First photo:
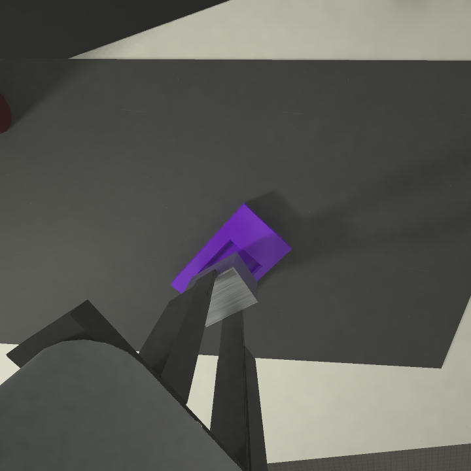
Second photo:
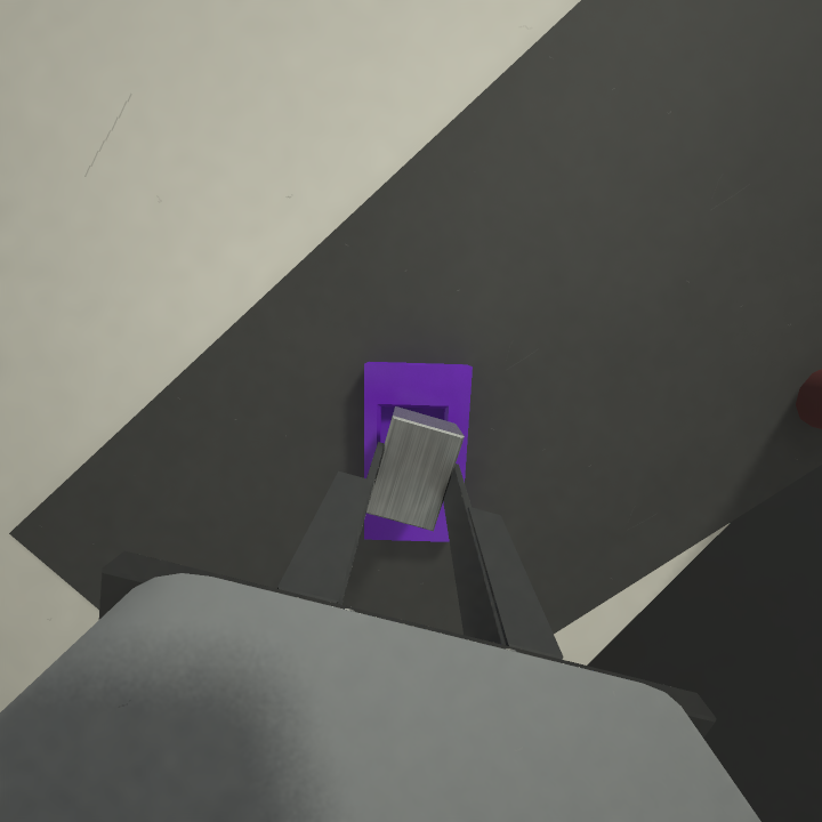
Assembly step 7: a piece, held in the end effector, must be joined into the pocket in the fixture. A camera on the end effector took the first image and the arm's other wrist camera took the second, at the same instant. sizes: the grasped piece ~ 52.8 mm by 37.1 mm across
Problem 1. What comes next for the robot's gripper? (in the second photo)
Swing the piece's rear end 3° away from the camera, pivoting on its leading end. Turn it 15° counterclockwise, as seen from its rear end. Move the piece 0.1 cm away from the camera. Then slide it straight in.
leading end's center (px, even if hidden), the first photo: (224, 278)
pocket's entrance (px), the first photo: (227, 272)
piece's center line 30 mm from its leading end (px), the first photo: (219, 296)
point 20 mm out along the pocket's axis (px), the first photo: (225, 281)
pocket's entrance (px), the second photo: (411, 451)
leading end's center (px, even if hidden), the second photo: (412, 456)
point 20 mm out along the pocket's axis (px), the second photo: (411, 462)
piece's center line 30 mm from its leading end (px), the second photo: (413, 473)
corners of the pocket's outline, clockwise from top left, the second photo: (380, 407), (445, 409), (441, 492), (379, 490)
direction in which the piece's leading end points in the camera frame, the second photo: [-0.01, -0.16, 0.99]
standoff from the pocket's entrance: 1.3 cm
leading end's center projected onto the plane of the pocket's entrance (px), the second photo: (412, 449)
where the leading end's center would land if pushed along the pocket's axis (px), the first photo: (225, 272)

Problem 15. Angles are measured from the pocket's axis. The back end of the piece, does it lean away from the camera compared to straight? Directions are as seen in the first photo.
Yes

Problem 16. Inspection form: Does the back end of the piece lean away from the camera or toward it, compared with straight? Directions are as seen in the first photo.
The back end leans 2° away from the camera.
